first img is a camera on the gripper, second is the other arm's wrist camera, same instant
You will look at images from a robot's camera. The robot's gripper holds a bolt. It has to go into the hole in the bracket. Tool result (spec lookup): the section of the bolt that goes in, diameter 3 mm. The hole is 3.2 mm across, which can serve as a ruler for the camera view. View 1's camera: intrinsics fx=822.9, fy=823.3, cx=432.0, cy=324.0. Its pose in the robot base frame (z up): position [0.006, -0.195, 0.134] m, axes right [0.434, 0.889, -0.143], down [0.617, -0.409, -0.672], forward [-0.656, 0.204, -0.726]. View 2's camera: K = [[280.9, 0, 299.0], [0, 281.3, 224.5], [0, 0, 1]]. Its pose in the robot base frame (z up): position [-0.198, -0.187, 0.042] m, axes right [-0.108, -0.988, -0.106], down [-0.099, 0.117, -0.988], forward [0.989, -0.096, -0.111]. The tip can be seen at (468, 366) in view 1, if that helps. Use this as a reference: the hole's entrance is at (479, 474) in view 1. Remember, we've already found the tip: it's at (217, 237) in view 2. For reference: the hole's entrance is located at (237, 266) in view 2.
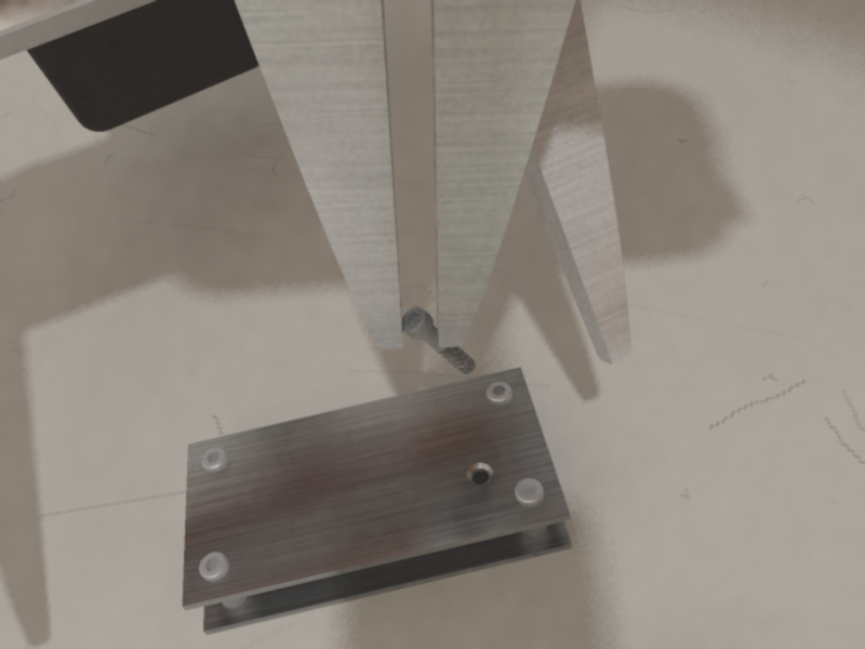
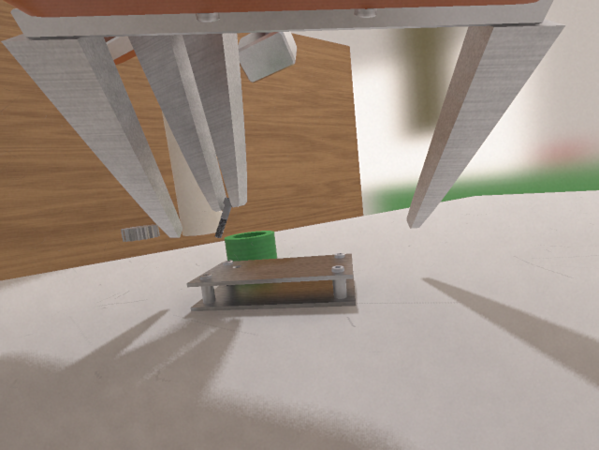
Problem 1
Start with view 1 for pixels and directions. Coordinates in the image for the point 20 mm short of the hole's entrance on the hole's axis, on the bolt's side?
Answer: (467, 404)
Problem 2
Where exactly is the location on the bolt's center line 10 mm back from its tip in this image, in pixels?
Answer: (436, 339)
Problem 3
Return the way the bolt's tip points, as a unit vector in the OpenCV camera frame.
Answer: [0.55, 0.47, 0.69]
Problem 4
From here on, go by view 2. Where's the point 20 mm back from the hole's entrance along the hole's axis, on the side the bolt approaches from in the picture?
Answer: (231, 224)
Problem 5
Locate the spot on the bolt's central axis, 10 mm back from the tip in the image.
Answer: (225, 214)
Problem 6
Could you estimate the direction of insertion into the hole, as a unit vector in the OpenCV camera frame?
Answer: [0.11, 0.99, 0.11]
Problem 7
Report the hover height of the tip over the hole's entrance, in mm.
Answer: 16.0
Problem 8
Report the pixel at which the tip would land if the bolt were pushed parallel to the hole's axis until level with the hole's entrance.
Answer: (223, 274)
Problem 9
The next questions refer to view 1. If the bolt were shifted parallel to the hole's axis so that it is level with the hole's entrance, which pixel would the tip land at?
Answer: (478, 422)
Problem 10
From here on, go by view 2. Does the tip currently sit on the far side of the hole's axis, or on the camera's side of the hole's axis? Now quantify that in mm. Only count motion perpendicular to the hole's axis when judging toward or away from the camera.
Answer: 8.9 mm to the camera's side
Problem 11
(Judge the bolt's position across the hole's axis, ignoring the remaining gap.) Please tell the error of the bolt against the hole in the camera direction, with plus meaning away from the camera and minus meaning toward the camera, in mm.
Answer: -8.9 mm
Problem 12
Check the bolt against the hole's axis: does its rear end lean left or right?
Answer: Right
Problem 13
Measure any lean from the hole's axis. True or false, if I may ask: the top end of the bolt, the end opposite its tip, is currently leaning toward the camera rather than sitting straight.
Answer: True
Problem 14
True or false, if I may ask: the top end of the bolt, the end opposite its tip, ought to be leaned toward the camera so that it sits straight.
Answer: False
